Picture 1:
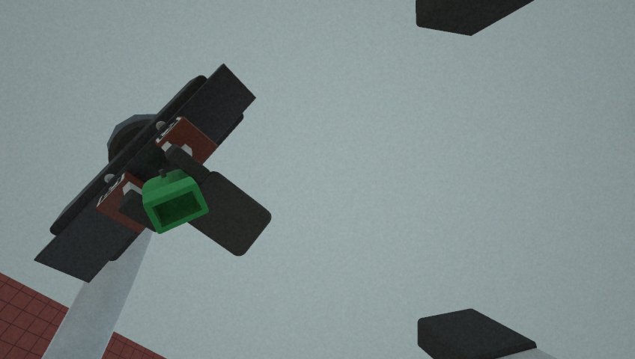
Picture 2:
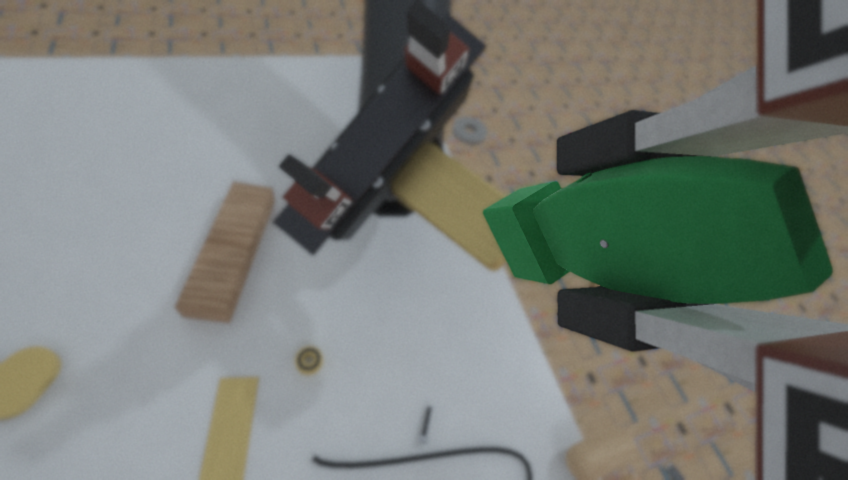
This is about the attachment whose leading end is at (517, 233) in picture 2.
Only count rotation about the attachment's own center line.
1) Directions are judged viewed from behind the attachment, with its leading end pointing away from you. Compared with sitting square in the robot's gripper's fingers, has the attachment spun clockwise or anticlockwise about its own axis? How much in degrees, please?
28 degrees anticlockwise
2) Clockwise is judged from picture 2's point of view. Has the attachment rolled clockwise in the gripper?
no
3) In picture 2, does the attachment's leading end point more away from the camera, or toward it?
away
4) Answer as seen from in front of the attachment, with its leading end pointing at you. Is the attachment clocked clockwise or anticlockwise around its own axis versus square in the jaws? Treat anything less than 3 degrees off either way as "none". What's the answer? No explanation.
clockwise
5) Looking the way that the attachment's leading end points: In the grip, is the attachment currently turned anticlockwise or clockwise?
anticlockwise
